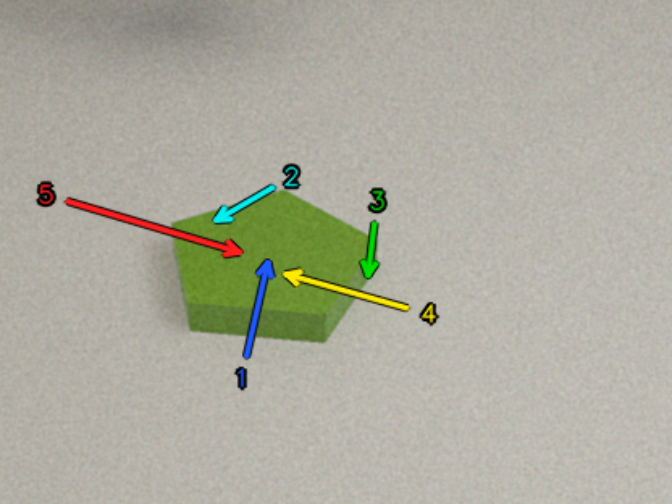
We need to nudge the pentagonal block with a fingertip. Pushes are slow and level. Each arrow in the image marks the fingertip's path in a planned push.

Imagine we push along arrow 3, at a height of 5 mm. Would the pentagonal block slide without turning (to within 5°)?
No.
